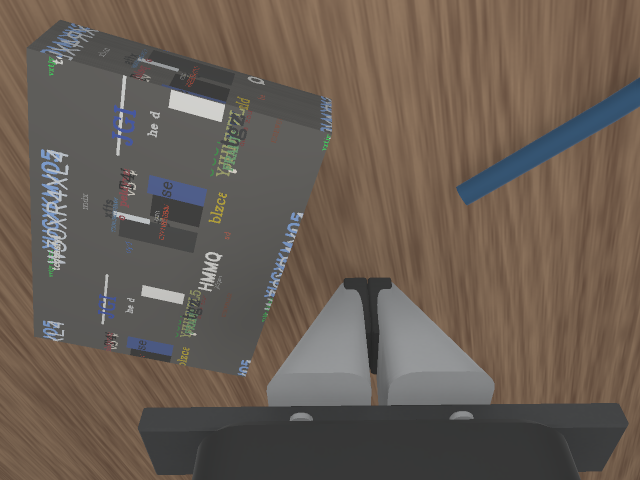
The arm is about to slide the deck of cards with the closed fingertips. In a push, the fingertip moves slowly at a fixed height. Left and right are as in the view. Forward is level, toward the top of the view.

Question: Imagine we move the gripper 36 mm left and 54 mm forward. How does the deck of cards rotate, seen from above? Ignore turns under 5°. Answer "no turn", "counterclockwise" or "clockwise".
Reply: counterclockwise
